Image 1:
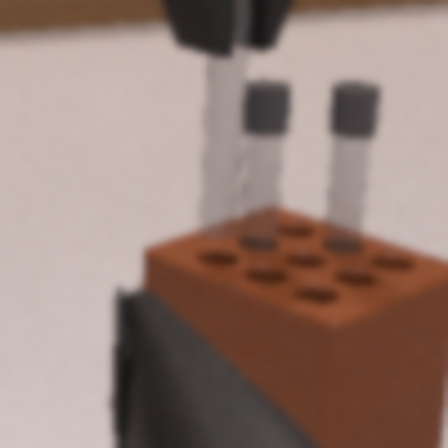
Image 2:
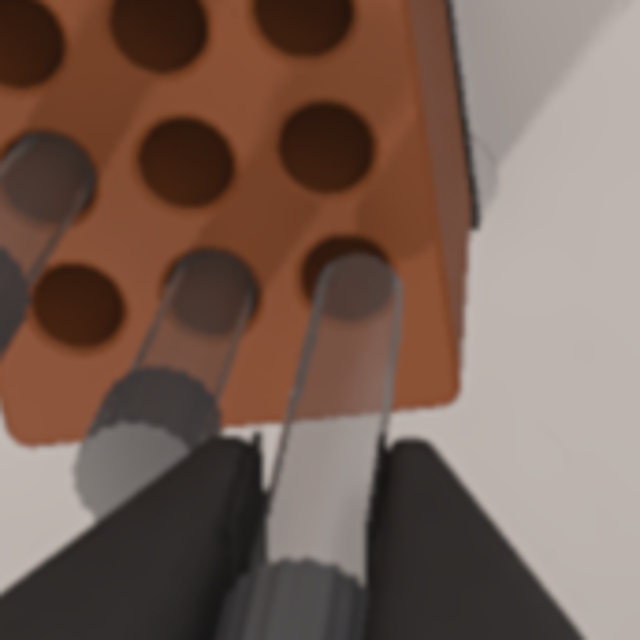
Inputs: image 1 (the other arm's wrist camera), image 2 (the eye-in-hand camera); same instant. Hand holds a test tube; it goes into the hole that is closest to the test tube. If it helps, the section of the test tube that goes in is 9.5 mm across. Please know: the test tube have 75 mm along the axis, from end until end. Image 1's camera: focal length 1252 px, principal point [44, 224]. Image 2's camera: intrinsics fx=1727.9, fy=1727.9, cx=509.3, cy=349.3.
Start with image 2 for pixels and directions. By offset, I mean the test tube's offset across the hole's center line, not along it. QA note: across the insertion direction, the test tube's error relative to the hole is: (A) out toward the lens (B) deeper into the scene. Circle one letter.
A
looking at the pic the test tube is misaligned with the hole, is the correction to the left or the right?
to the left
